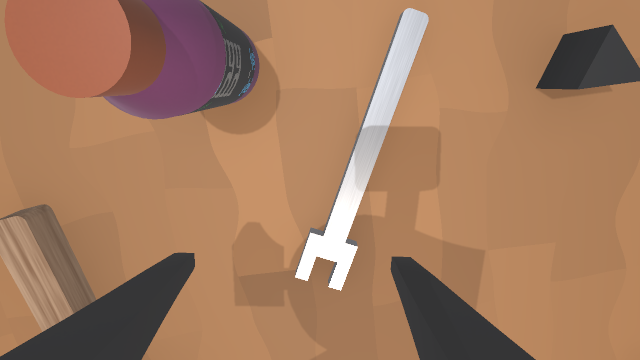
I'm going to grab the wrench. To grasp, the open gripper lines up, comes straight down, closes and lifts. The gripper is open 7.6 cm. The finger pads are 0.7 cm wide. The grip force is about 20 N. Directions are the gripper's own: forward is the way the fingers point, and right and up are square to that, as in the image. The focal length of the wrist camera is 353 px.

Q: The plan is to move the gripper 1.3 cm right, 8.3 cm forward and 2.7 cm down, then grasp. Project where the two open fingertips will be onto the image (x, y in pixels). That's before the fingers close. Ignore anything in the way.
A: [262, 234] and [382, 237]

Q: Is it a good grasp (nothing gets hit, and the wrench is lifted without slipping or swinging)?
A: Yes
